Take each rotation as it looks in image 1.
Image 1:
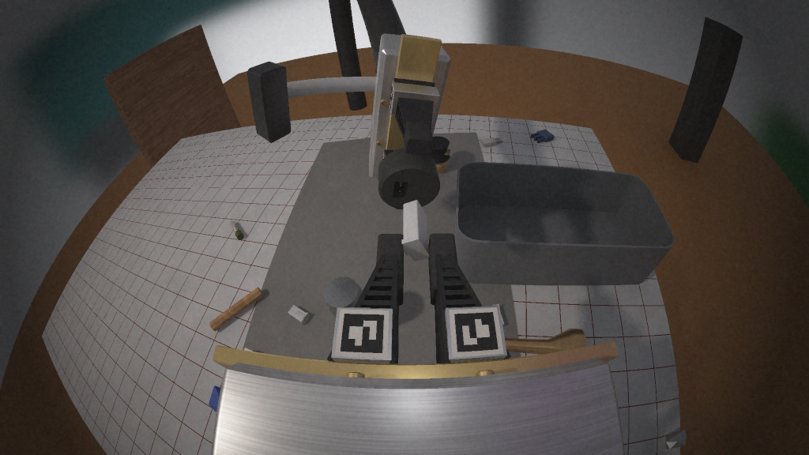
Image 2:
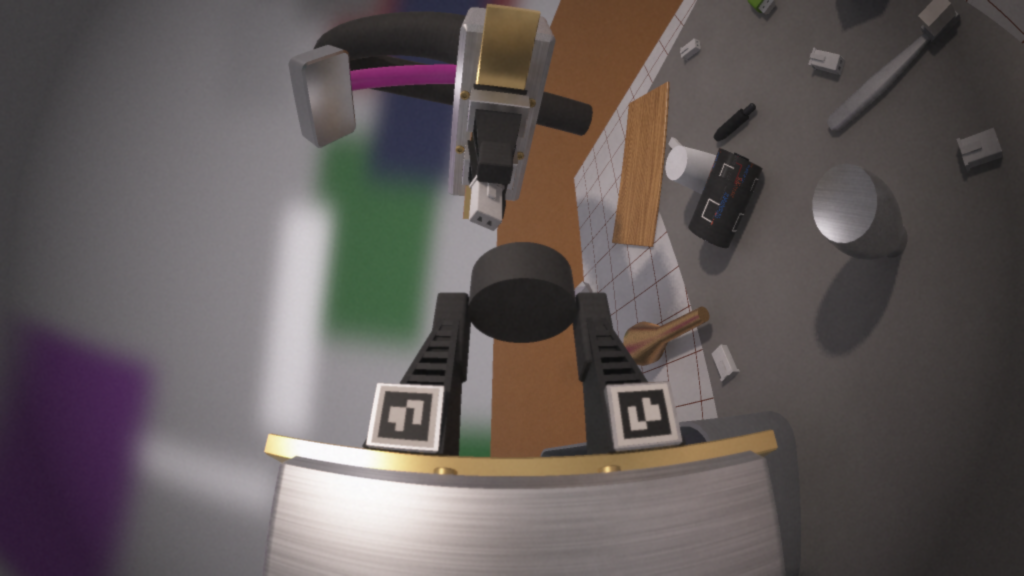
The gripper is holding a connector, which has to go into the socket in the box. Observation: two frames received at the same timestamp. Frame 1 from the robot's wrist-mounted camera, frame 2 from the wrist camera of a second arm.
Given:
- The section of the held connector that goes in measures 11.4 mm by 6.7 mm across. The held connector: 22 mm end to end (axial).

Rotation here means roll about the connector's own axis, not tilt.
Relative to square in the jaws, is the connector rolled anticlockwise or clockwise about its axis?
anticlockwise
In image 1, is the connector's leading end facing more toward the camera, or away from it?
away
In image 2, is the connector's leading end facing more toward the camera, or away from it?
toward
